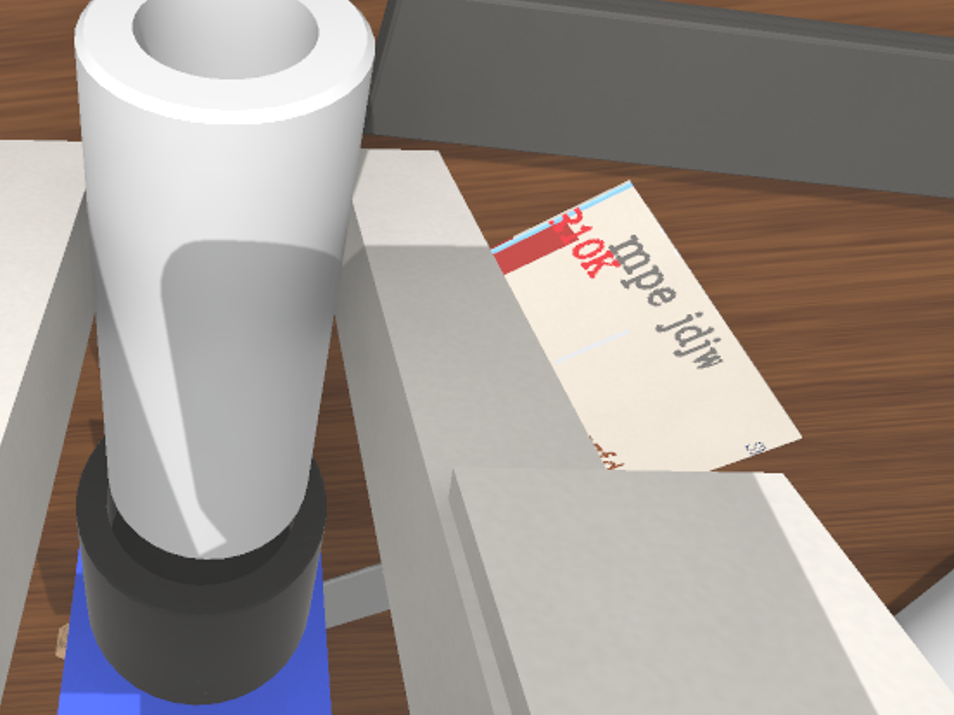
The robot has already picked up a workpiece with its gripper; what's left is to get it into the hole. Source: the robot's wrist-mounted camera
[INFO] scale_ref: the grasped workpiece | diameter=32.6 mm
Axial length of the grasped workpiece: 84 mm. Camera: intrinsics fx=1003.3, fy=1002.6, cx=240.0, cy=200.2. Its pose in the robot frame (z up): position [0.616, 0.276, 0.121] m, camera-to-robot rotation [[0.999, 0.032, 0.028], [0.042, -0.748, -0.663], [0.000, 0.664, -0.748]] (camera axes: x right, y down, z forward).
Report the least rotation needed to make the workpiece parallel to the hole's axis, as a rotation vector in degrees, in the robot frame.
[0, 0, 0]
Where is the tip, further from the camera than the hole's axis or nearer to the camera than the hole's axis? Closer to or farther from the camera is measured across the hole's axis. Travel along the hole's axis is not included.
Nearer
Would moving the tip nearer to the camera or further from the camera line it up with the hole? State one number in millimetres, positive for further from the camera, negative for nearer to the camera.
2.5
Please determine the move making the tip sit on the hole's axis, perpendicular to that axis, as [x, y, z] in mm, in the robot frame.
[-0.9, 0.0, -2.5]
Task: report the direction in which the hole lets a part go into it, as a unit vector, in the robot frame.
[0.00, -1.00, 0.00]
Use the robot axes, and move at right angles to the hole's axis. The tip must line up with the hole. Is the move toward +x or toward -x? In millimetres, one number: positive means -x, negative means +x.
0.9
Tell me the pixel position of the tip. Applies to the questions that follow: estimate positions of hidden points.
(208, 466)
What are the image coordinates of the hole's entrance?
(202, 495)
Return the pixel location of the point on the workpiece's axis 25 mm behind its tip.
(212, 369)
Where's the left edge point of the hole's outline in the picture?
(107, 492)
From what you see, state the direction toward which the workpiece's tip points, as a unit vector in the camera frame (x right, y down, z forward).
[-0.04, 0.75, 0.66]
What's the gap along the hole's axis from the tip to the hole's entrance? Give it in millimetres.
12.5 mm
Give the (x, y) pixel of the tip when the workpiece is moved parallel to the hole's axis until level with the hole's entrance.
(207, 508)
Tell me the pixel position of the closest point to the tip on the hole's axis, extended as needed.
(203, 453)
